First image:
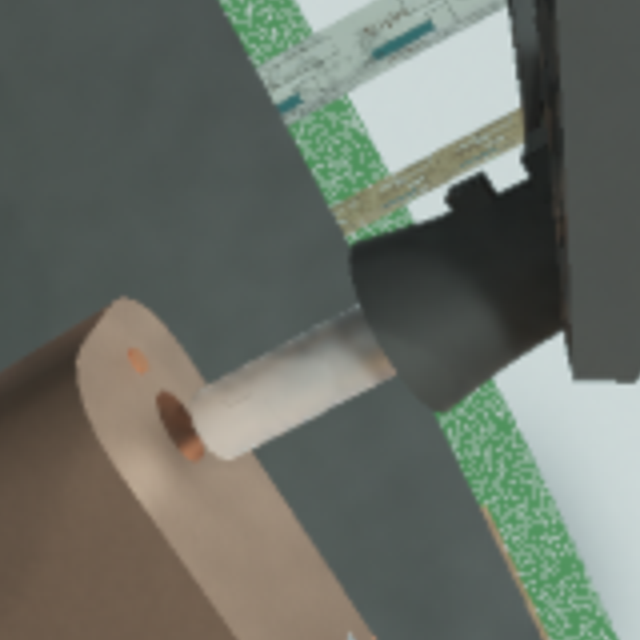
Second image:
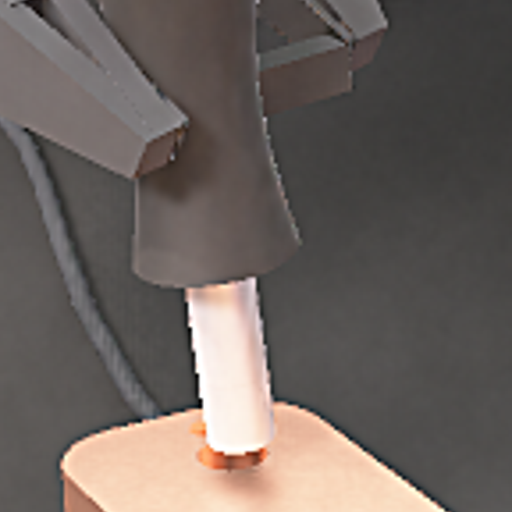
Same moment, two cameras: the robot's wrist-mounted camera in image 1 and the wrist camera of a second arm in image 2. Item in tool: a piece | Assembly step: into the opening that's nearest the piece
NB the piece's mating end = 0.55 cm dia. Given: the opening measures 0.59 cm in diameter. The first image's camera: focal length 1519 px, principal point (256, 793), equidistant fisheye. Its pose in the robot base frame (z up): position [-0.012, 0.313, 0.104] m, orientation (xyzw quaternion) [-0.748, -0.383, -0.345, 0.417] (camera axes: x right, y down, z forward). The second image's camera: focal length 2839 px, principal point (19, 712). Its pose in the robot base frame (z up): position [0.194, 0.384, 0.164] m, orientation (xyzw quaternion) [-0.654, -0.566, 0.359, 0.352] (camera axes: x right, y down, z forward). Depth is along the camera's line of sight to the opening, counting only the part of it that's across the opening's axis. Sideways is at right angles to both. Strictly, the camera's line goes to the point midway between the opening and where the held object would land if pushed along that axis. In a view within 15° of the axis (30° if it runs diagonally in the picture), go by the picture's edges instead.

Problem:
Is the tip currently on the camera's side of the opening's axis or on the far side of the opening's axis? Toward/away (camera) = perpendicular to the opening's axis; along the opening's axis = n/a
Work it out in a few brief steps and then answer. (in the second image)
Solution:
The second image: tip at (242, 438), opening at (232, 455)
The first image: tip at (212, 426), opening at (180, 425)
Let g be the gap along the axis, d the offset away from the second image's camera, and s the offset to the right in the second image
s ≈ 0.9 mm
In the second image it looks 1.3 mm out along the axis: 0.91 g + 0.42 d = 1.3
In the first image it looks 1.2 mm across the axis (down is positive): -0.98 d + 0.19 s = 1.2
Solving: g = 1.9 mm, d = -1.0 mm
Answer: Camera's side
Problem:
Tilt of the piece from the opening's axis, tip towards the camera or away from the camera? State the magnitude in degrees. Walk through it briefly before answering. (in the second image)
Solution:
Tip at (242, 438)
30 mm back along its center line: (191, 85)
If it were straight, that would be at (229, 79)
The difference has a component of 2.3 px towards the camera
At about 4.02 px/mm, that's 2.3 / 4.02 = 0.6 mm
Its rear end leans asin(0.6 / 30) = 1° that way, so its tip points away from the camera
Answer: Away, 1°
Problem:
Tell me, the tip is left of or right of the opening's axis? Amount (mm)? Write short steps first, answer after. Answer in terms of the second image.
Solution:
Tip at (242, 438), opening at (232, 455)
Gap along the axis ≈ 1.9 mm
Pushed straight in, it lands at (243, 459)
Its miss has a component of 10.8 px right
Scale that way ≈ 12.22 px/mm
Offset = 10.8 / 12.22 = 0.9 mm
Answer: Right, 0.9 mm
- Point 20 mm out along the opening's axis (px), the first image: (422, 297)
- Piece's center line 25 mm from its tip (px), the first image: (514, 269)
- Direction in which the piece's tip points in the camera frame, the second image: [0.17, 0.85, 0.50]
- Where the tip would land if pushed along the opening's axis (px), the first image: (190, 438)
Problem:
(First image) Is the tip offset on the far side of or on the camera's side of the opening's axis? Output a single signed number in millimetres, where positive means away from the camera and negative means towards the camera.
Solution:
0.7
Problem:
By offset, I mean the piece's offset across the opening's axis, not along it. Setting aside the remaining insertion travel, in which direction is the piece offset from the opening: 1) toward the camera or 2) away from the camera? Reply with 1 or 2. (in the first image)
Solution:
2
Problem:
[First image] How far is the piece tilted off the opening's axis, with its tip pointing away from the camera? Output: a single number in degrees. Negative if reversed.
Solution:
6
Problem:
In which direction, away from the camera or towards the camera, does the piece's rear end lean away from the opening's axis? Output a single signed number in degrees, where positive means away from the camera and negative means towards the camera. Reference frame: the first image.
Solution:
-6
